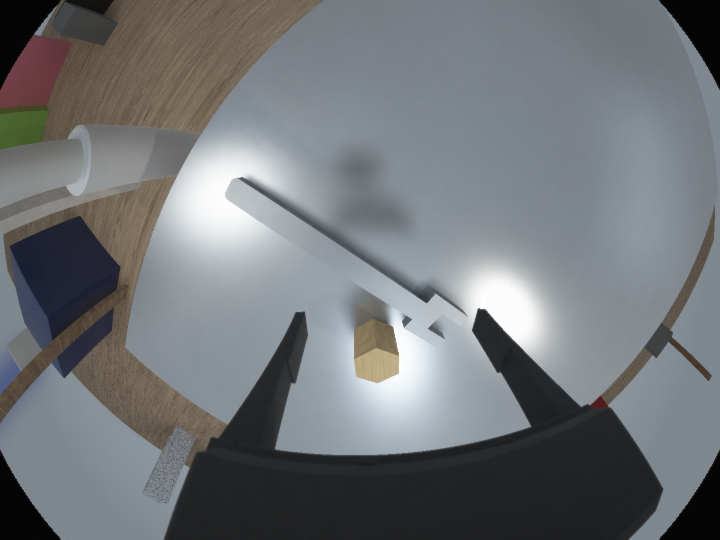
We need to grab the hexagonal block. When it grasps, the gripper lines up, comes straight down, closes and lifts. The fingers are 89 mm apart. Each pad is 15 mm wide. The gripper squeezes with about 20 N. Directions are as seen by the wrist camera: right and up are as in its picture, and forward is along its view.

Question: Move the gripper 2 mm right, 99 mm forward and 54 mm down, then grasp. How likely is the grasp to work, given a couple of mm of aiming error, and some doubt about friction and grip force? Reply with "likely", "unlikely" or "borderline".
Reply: likely

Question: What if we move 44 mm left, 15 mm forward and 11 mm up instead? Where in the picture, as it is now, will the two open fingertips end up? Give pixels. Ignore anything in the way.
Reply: (241, 296) and (391, 297)

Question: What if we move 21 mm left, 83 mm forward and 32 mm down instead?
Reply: (304, 338) and (407, 338)

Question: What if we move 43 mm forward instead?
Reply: (320, 309) and (448, 308)

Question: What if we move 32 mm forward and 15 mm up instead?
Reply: (316, 289) and (454, 288)
